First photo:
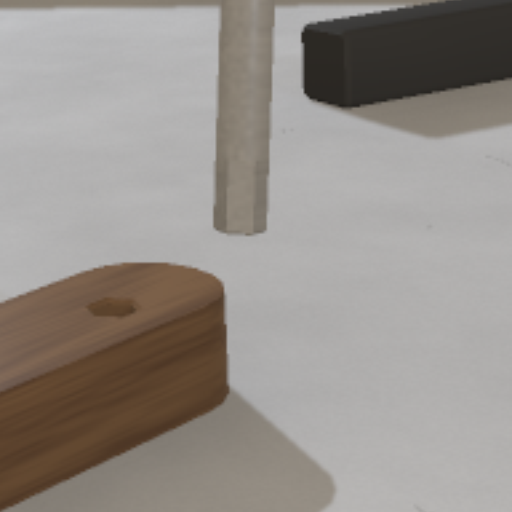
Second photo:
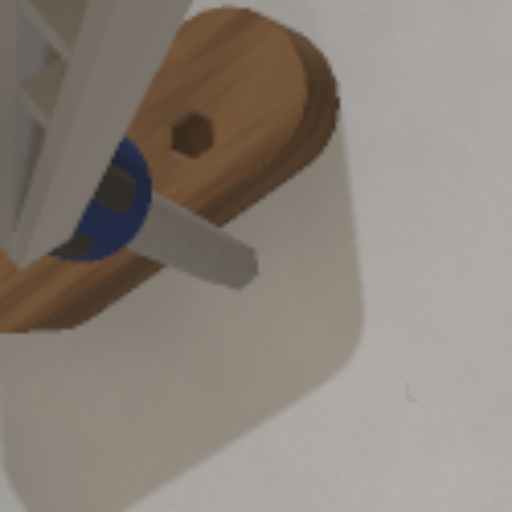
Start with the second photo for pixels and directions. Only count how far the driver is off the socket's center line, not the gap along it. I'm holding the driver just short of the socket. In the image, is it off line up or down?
down
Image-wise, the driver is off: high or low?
Low
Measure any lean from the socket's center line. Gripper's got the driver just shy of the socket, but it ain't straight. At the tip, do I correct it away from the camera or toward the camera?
Toward
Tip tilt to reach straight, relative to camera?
5° toward the camera.
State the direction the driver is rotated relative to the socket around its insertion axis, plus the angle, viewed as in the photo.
counterclockwise, 8°
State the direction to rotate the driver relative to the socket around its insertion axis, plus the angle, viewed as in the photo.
clockwise, 8°
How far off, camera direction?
16.3 mm too close to the camera.
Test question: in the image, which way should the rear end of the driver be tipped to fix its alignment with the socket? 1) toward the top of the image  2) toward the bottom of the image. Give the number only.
2
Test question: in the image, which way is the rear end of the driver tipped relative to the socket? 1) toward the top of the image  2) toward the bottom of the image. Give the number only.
1
